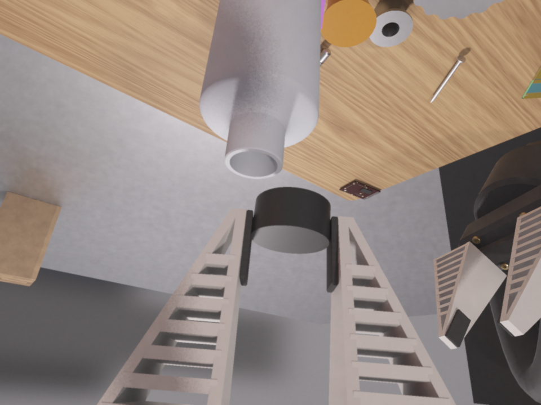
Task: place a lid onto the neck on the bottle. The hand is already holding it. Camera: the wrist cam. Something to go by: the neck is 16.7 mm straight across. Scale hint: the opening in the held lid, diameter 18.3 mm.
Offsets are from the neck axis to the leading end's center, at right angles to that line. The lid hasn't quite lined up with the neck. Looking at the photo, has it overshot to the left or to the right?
It has overshot to the right.

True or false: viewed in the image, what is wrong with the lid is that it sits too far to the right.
True

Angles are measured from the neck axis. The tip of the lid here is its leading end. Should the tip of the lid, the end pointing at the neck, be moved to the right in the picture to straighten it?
No

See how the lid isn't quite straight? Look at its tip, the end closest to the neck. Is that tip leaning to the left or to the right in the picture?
Right

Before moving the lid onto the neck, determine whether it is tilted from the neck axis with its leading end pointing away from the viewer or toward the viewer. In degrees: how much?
0 degrees

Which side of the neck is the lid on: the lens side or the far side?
the far side

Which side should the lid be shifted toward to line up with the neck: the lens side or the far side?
the lens side

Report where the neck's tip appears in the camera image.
[253, 164]

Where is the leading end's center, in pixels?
[293, 204]

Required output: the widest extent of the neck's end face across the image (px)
59

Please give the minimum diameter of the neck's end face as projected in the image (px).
31

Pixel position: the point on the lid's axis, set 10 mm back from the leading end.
[290, 236]

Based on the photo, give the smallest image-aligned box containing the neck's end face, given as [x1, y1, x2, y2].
[224, 148, 282, 179]

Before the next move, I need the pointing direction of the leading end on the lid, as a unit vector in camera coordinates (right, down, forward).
[0.11, -0.89, 0.44]

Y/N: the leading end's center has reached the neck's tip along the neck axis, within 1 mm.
No

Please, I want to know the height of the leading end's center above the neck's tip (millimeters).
7.7

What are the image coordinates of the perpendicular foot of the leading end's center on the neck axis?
[250, 188]

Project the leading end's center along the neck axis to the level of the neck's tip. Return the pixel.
[294, 181]
